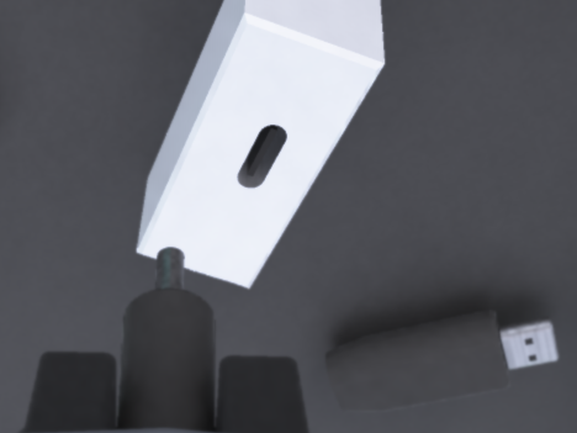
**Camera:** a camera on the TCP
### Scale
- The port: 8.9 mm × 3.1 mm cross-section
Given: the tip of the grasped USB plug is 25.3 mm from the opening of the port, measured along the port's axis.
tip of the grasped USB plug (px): (170, 276)
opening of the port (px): (261, 157)
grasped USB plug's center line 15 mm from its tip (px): (166, 410)
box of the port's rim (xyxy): [237, 124, 286, 188]
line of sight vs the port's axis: 37.2°
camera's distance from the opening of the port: 11.7 cm
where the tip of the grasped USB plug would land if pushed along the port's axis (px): (190, 111)
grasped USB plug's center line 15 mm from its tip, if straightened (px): (154, 401)

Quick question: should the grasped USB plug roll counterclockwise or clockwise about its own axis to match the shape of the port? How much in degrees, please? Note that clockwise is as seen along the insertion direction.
clockwise, 18.5°

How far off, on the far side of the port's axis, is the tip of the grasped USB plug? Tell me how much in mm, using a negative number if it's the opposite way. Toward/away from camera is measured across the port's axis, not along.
-5

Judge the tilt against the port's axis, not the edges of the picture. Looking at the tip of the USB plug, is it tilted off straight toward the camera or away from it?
Toward

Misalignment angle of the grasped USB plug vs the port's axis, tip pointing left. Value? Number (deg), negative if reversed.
3.8

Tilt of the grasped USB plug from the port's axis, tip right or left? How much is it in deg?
left, 3.8°
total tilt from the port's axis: 6.1°
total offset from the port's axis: 10 mm
